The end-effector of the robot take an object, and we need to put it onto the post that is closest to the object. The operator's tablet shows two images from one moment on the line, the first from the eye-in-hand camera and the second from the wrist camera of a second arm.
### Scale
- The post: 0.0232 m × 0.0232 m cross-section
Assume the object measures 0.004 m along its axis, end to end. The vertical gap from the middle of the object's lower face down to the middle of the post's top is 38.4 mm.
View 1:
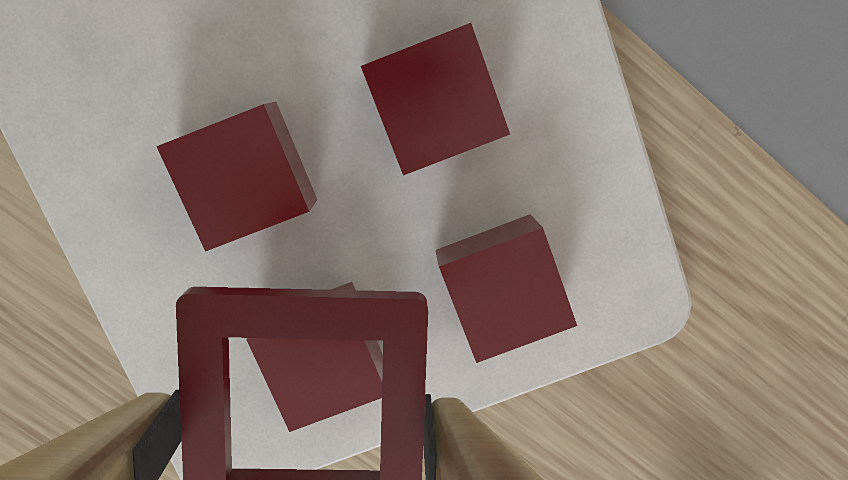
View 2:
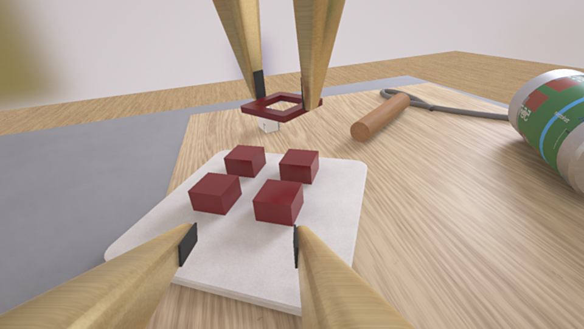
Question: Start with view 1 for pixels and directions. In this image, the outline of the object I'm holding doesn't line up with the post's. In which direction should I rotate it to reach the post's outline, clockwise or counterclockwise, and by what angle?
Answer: Counterclockwise, 23°.
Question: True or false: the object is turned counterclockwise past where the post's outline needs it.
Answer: False
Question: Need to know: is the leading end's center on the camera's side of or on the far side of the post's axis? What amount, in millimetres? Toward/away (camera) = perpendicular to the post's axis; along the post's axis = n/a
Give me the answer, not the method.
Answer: camera's side, 10.8 mm
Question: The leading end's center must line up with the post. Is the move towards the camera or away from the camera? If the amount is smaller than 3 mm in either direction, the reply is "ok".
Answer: away
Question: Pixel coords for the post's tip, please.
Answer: (317, 367)
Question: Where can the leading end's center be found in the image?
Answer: (306, 401)
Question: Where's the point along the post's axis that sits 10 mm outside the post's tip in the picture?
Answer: (312, 387)
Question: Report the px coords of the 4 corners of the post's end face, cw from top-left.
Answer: (246, 339), (347, 301), (387, 395), (289, 432)
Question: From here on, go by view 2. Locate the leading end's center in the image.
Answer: (282, 108)
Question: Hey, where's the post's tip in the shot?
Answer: (299, 156)
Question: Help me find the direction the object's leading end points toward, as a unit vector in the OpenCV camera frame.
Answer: [0.07, 0.87, 0.49]
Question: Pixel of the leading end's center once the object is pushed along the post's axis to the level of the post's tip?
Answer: (287, 161)
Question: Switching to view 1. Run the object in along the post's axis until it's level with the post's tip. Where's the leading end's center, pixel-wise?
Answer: (329, 321)
